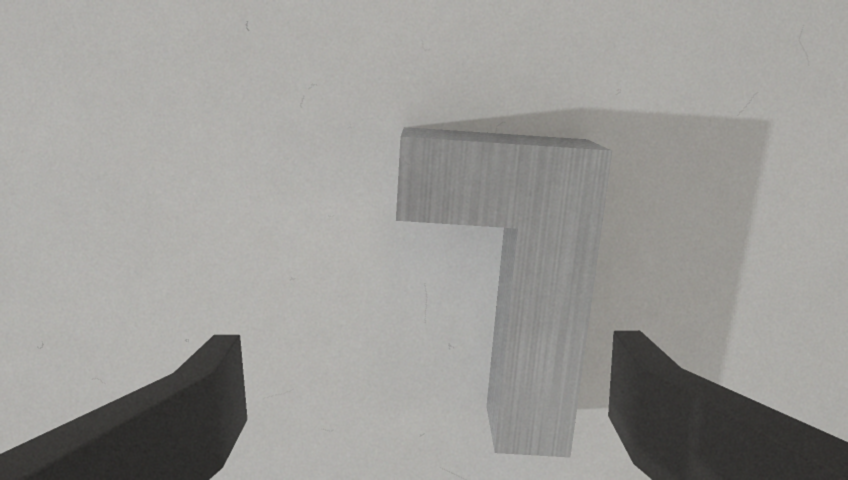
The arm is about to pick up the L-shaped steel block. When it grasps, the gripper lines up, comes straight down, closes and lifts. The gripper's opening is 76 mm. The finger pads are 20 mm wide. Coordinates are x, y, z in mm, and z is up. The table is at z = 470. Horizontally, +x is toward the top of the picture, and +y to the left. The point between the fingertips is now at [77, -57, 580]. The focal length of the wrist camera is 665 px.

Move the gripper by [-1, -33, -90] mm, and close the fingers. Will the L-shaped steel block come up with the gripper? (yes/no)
yes
